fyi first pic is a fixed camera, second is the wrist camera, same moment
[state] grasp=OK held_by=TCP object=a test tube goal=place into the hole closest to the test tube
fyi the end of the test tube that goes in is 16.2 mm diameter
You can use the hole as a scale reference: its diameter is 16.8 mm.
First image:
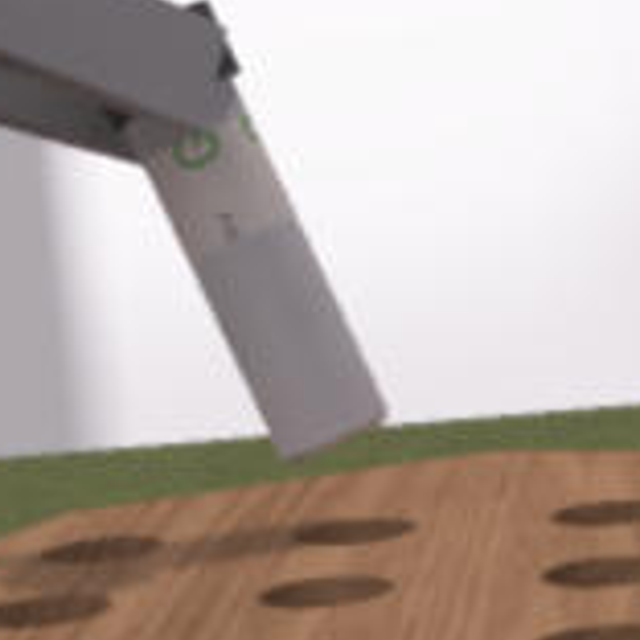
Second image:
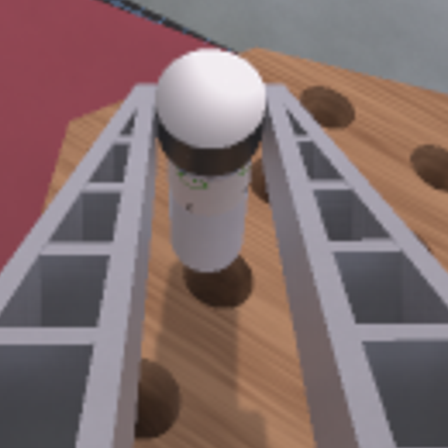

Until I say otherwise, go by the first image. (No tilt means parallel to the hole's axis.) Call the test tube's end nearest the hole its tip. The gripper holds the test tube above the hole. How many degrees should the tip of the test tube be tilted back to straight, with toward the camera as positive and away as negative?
-6°
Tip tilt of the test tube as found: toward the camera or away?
As found, the tip is tilted 6° toward the camera.
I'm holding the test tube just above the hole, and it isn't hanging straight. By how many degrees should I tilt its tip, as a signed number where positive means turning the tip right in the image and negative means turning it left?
-20°
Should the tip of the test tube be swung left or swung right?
It should be swung left.
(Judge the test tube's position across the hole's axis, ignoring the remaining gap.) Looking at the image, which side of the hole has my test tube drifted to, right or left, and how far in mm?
Left, 1.2 mm
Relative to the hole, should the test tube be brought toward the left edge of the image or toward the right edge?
It should be brought toward the right edge.
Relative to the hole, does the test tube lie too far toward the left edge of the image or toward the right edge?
It lies too far toward the left edge.
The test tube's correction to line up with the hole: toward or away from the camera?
Toward
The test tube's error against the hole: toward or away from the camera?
Away
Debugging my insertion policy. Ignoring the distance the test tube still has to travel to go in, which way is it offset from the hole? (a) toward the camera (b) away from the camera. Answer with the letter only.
b
